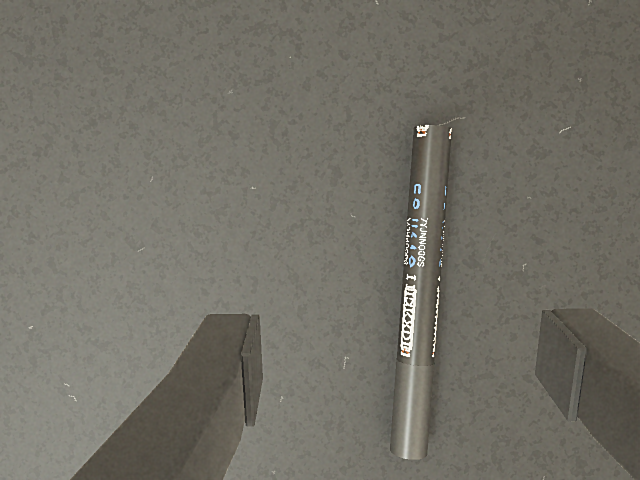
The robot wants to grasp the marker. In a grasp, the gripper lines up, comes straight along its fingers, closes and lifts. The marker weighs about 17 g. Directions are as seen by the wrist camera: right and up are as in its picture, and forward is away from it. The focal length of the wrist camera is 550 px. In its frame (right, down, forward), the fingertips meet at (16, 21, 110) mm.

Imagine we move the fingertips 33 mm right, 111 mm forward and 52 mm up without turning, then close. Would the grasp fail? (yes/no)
yes

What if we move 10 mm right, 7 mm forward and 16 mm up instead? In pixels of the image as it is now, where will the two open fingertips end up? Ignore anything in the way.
(312, 266) and (571, 262)

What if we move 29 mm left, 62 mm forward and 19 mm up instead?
(190, 248) and (366, 245)

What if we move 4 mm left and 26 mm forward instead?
(257, 326) and (481, 323)

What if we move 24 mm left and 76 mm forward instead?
(213, 302) and (375, 300)

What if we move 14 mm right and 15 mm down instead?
(330, 419) and (606, 415)
